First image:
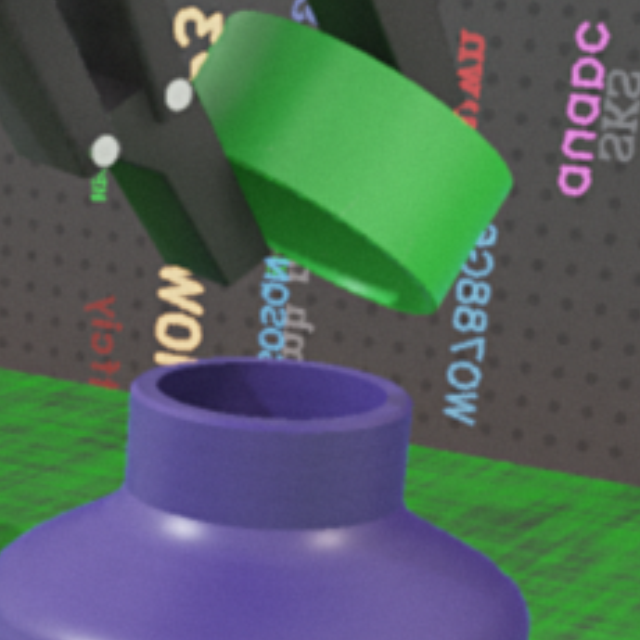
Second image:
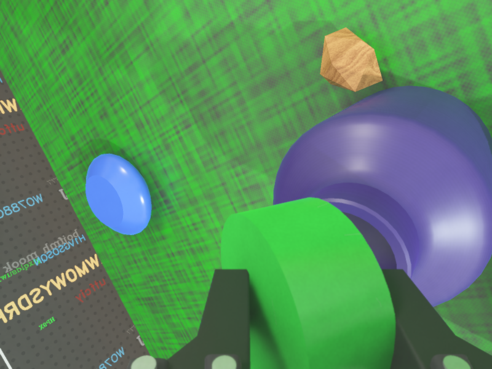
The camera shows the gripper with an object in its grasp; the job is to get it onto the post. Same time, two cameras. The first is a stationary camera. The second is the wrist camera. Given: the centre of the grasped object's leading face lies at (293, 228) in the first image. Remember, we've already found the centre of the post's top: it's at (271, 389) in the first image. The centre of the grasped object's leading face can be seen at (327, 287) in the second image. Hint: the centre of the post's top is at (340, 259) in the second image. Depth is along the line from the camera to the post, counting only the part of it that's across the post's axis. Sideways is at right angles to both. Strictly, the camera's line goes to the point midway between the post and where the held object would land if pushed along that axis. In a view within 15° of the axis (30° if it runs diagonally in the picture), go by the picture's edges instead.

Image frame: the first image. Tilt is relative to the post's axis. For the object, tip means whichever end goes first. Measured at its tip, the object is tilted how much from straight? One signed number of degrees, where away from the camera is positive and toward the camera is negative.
-22°
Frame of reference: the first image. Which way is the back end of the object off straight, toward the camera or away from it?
Away from the camera, by 22°.
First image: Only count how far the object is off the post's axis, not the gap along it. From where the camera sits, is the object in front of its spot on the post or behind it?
in front
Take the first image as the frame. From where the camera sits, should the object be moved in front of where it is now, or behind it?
behind
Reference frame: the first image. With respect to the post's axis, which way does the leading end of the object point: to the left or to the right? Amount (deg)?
27 degrees left
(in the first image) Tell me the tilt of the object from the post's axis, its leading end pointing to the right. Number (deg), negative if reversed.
-27
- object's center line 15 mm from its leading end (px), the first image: (340, 151)
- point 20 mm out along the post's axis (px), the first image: (280, 277)
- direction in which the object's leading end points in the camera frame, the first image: [-0.52, 0.85, 0.07]
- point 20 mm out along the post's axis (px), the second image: (321, 288)
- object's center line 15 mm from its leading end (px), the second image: (283, 302)
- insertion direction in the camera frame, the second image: [0.53, -0.34, 0.78]
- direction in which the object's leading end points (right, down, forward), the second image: [0.92, -0.17, 0.36]
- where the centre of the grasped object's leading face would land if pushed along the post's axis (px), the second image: (357, 240)
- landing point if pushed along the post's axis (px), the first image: (278, 406)
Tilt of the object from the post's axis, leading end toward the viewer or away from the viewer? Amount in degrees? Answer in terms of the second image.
14 degrees toward
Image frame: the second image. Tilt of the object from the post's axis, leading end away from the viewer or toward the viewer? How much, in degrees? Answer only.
14 degrees toward
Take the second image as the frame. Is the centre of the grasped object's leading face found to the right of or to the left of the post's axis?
right
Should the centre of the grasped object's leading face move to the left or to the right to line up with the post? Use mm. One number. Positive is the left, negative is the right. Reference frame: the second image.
1
